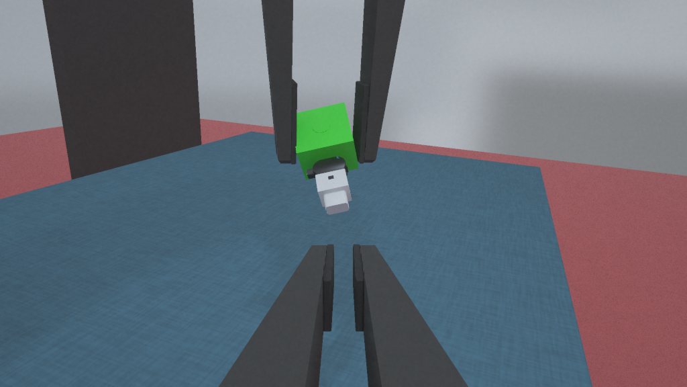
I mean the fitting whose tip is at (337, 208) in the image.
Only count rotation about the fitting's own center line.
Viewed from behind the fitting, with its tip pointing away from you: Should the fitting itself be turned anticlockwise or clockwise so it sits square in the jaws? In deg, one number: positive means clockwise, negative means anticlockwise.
-18
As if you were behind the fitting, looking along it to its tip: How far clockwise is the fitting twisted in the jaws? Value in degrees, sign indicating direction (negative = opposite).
18
